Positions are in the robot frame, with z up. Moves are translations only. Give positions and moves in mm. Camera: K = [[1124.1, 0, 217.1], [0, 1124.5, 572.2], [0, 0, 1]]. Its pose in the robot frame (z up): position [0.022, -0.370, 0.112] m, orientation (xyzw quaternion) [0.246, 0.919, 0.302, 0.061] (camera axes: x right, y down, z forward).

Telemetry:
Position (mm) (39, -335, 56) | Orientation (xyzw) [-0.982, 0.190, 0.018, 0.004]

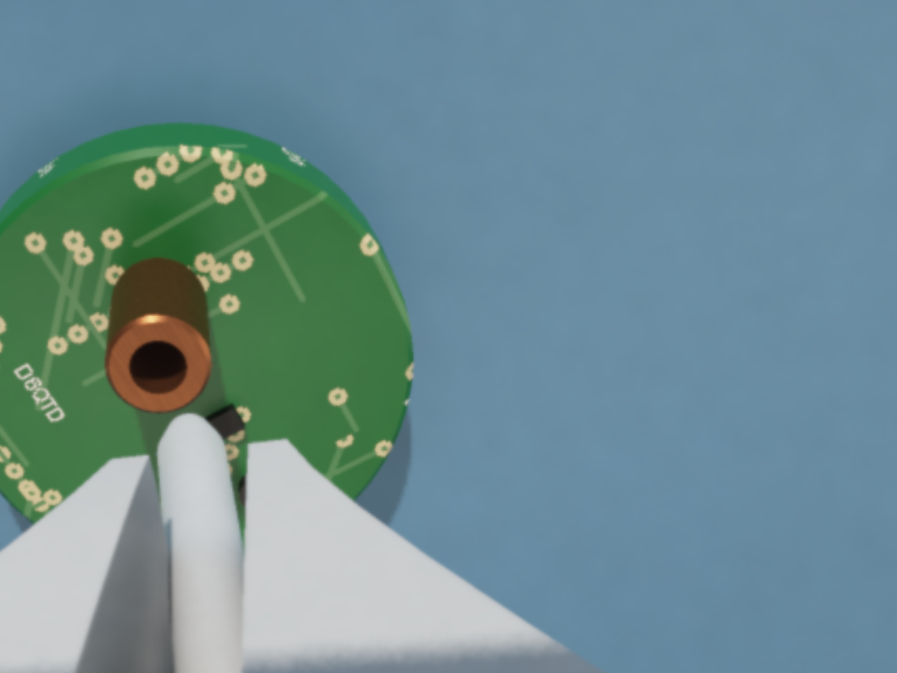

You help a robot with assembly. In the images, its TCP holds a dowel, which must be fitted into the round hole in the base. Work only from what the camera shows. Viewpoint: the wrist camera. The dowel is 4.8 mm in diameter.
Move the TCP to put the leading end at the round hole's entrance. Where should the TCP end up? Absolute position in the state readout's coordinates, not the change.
(42, -334, 39)
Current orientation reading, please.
[-0.982, 0.190, 0.018, 0.004]
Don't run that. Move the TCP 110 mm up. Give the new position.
(39, -335, 166)
